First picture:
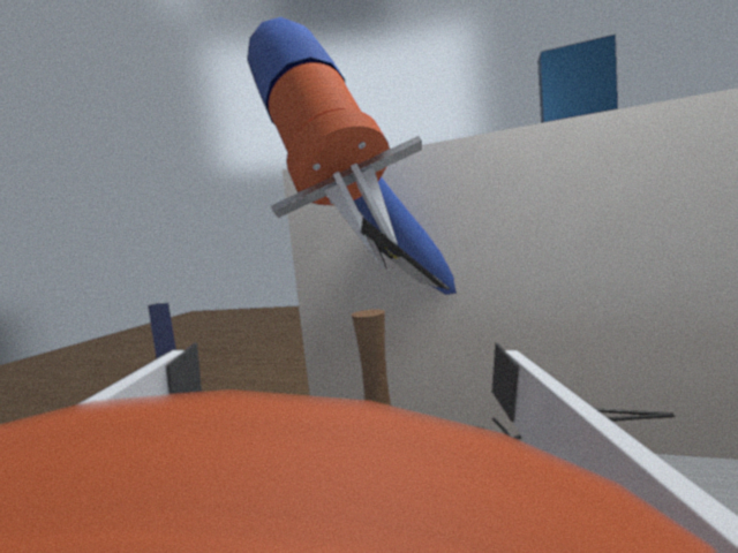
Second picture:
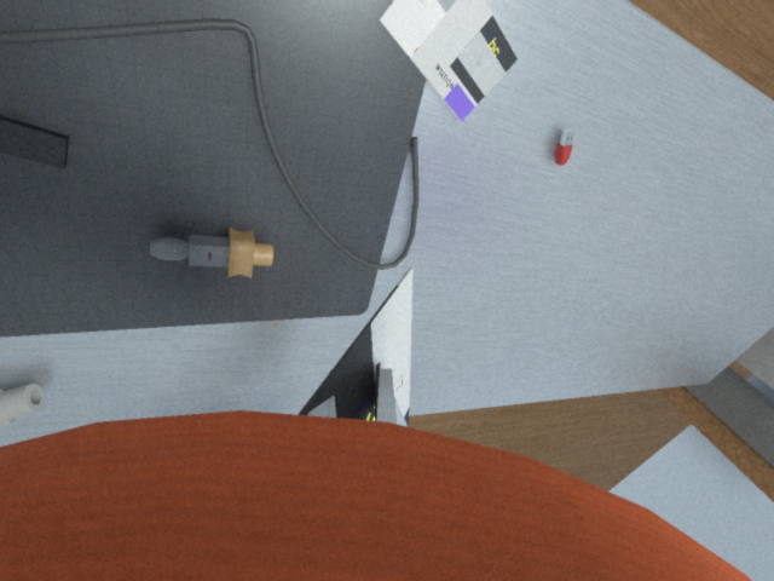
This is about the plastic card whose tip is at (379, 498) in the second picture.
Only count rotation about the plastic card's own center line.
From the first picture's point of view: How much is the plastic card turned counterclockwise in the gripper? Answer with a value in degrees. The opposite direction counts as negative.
25
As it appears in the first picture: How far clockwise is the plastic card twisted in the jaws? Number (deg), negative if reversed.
-25
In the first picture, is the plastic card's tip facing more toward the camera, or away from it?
toward
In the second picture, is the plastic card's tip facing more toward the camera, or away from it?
away
